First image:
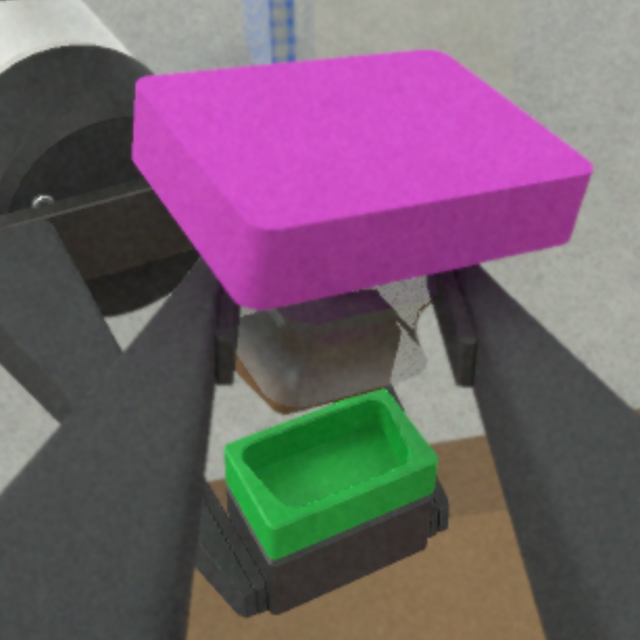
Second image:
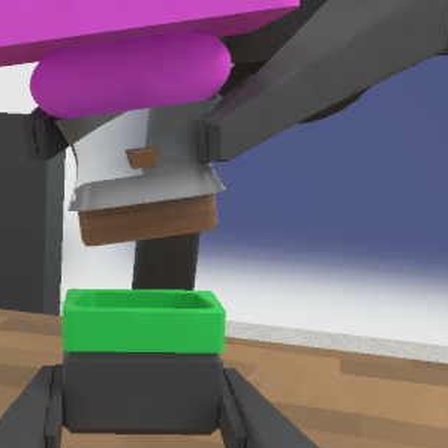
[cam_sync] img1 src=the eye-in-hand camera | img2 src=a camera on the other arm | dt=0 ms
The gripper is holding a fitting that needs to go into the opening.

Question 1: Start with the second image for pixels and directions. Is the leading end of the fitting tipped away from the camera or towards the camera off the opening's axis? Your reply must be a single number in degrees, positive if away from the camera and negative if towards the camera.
1
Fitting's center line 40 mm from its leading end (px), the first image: [361, 139]
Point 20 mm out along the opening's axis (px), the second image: [145, 188]
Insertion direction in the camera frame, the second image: [-0.02, 0.96, 0.28]

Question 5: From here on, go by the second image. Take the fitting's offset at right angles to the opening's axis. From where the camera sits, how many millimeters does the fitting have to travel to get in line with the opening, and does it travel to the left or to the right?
1 mm, to the left

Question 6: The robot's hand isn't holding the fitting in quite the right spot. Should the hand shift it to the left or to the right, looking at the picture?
It should shift it to the left.
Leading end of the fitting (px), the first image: [317, 376]
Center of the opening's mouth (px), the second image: [142, 298]
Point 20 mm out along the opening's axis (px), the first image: [334, 357]

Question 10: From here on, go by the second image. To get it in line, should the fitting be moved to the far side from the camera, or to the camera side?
To the far side from the camera, 4 mm.
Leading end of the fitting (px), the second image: [148, 233]
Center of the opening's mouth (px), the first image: [330, 451]
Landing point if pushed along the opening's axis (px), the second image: [145, 303]
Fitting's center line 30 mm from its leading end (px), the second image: [126, 51]
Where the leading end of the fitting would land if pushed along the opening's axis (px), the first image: [316, 433]
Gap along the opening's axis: 13 mm

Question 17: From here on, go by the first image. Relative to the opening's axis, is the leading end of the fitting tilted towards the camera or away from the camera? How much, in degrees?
Towards, 5°
